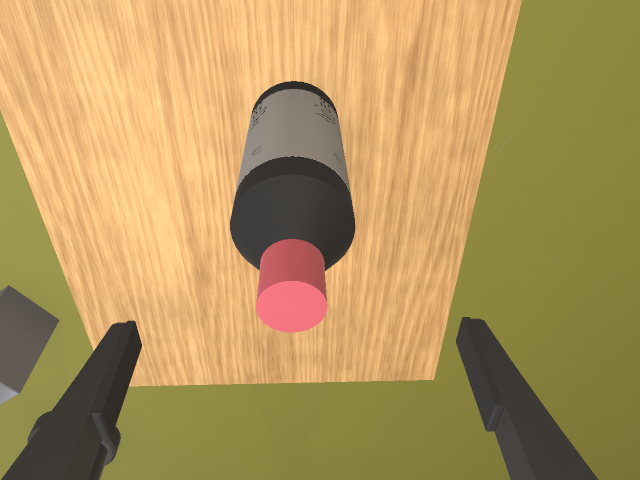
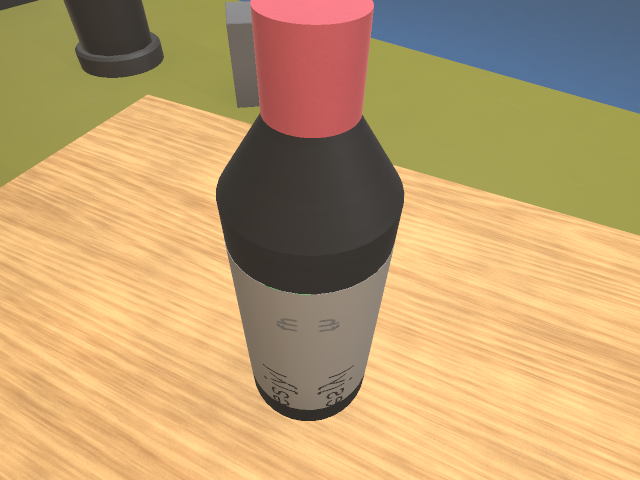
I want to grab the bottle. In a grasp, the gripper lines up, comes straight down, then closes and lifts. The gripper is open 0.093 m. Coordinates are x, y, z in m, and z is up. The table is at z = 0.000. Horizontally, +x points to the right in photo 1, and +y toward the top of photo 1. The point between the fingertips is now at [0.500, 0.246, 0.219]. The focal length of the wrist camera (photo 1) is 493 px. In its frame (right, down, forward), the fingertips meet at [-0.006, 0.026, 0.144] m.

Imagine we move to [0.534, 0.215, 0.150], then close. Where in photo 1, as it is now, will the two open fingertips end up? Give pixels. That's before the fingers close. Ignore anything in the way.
[273, 263] and [482, 262]

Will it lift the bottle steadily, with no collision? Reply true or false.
false

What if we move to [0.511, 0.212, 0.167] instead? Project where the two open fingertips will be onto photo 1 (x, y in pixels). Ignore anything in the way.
[214, 297] and [436, 295]

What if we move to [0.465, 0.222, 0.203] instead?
[62, 349] and [335, 345]

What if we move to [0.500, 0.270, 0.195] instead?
[142, 215] and [451, 214]

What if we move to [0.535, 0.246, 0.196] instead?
[263, 278] and [543, 276]

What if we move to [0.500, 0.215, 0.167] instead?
[188, 290] and [413, 288]

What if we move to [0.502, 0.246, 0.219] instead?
[144, 332] and [463, 328]
